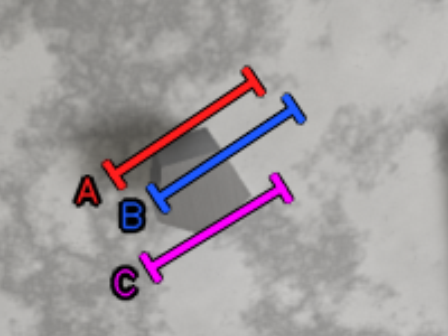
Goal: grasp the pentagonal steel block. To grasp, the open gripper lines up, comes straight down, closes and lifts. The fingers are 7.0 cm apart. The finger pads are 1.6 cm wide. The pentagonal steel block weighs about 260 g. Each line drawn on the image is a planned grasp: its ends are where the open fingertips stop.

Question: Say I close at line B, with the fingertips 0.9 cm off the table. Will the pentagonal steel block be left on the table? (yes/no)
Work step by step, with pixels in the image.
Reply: Open fingertips: (158, 198) and (293, 108)
Way in: a finger hits the pentagonal steel block at (157, 221).
Answer: yes
